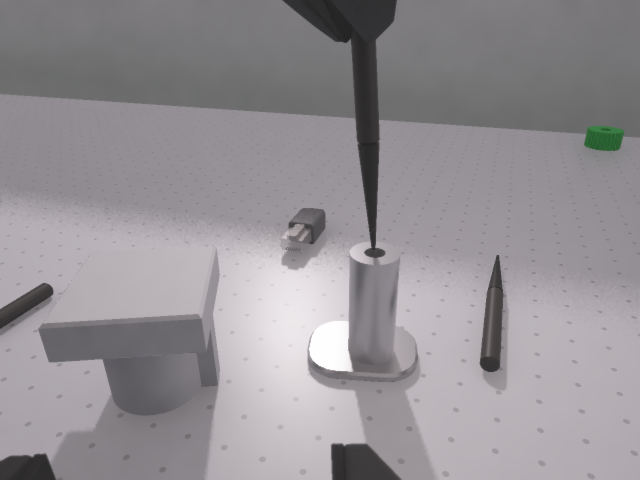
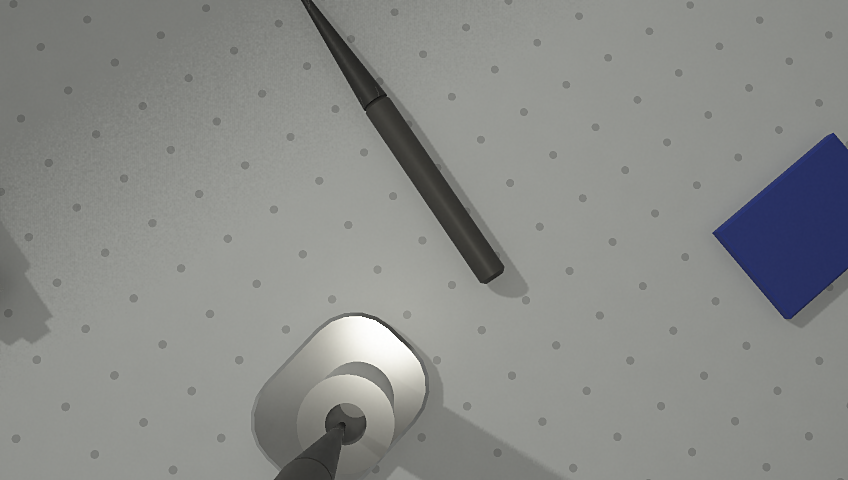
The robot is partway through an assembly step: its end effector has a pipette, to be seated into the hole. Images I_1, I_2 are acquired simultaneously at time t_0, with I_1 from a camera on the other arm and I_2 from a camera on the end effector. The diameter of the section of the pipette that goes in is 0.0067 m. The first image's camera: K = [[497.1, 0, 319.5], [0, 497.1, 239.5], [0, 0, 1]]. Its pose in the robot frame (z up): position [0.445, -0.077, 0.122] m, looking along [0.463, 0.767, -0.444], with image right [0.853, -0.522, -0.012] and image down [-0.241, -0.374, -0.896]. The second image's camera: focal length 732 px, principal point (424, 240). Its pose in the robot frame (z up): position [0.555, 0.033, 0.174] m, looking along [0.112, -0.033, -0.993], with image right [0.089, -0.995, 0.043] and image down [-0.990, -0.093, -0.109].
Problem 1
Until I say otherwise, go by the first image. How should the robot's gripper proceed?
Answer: Swing the pipette's tail end 5° to the right, pivoting on its tip. Then slide it straight in.
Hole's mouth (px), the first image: (374, 252)
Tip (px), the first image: (373, 249)
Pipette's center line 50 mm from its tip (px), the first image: (366, 96)
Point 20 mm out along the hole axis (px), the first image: (377, 196)
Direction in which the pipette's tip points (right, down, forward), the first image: [0.09, 0.90, 0.43]
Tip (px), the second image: (341, 425)
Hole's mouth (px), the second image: (345, 424)
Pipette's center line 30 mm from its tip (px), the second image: (313, 471)
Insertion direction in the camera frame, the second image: [-0.04, 0.11, 0.99]
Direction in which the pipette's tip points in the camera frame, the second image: [0.01, 0.05, 1.00]
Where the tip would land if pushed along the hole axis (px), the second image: (342, 424)
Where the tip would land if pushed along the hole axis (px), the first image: (373, 252)
